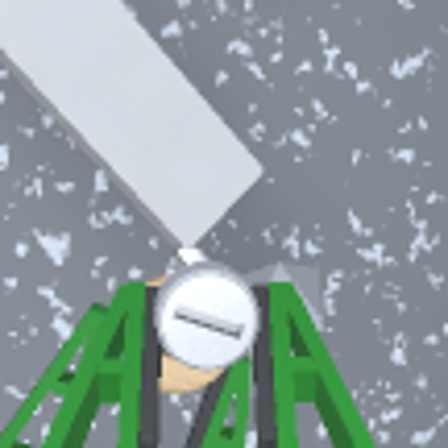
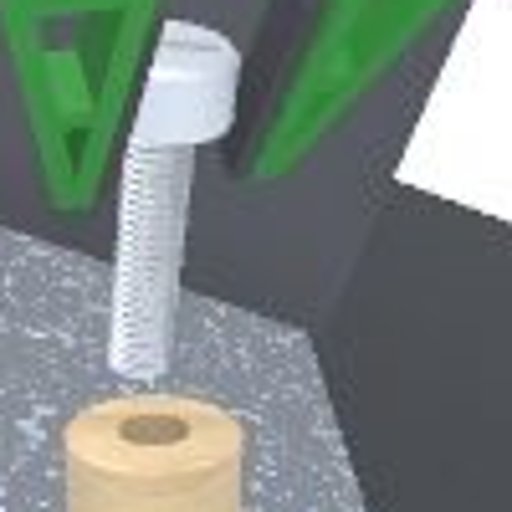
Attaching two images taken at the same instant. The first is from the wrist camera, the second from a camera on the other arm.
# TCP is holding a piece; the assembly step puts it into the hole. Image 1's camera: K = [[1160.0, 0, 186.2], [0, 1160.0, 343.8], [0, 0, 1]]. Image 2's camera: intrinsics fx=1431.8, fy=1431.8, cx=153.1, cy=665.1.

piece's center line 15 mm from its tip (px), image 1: (198, 292)

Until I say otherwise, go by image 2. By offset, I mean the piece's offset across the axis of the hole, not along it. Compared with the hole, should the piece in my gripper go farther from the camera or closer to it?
It should go closer to the camera.

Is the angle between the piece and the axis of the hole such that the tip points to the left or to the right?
left
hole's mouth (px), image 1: (176, 335)
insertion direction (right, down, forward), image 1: [-0.03, -0.08, 1.00]
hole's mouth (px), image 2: (153, 429)

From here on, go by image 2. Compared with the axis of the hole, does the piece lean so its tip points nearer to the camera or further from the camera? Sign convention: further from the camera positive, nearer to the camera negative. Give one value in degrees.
9

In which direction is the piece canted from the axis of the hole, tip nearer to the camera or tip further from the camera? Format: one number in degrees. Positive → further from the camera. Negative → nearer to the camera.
9
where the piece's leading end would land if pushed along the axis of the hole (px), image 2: (138, 387)
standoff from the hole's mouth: 2.4 mm
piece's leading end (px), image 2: (137, 363)
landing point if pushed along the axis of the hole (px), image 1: (188, 267)
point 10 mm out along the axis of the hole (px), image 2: (153, 322)
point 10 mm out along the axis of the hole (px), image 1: (178, 341)
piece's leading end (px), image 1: (189, 268)
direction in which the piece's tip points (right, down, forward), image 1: [-0.07, -0.26, 0.96]

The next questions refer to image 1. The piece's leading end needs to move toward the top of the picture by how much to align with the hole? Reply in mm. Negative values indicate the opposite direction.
-9.2

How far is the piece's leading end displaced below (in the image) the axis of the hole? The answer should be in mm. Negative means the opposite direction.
-9.2

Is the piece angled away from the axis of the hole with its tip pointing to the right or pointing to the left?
left
